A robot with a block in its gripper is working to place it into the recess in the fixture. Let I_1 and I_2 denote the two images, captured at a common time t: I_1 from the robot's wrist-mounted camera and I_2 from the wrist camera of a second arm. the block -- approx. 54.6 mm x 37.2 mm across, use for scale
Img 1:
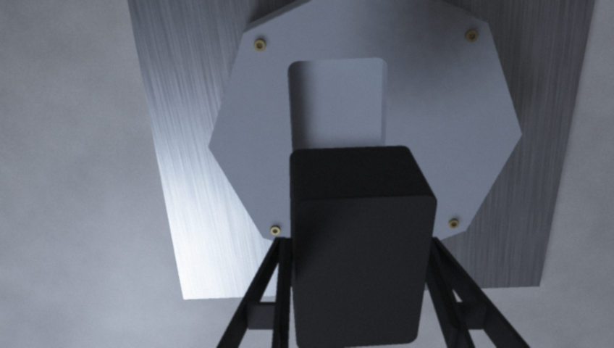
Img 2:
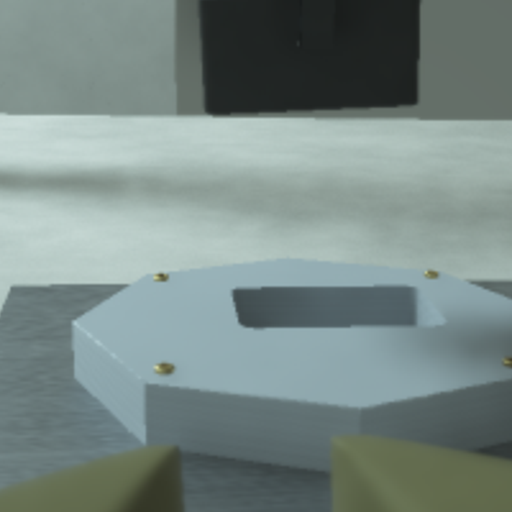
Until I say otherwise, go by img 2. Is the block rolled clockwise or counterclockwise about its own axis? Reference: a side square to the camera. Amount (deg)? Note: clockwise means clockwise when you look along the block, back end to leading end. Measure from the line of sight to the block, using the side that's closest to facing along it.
Counterclockwise, 5 deg

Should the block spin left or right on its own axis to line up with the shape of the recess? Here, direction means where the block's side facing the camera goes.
Right

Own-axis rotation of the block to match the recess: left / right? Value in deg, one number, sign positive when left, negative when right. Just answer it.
-3

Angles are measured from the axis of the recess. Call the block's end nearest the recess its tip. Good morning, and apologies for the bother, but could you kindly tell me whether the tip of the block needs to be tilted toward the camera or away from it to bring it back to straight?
Toward

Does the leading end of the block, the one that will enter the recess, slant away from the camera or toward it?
away
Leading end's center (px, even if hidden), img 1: (347, 221)
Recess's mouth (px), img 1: (338, 127)
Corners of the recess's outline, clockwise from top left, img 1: (286, 61), (387, 57), (384, 185), (294, 189)
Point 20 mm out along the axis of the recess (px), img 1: (341, 146)
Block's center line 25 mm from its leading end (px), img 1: (360, 271)
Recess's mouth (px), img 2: (334, 305)
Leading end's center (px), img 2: (306, 96)
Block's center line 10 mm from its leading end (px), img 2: (305, 58)
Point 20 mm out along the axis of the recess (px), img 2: (337, 237)
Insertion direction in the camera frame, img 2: [-0.02, 0.94, 0.33]
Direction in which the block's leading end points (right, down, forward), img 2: [0.03, 0.91, 0.40]
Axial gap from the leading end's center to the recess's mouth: 58 mm
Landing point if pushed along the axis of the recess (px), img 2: (300, 305)
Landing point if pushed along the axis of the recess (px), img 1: (337, 148)

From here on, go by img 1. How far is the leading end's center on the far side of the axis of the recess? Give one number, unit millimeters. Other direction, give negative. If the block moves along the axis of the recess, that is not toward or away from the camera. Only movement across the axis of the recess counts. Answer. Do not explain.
10

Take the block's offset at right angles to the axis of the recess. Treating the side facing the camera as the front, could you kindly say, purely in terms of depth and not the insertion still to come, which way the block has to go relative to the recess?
Toward the front
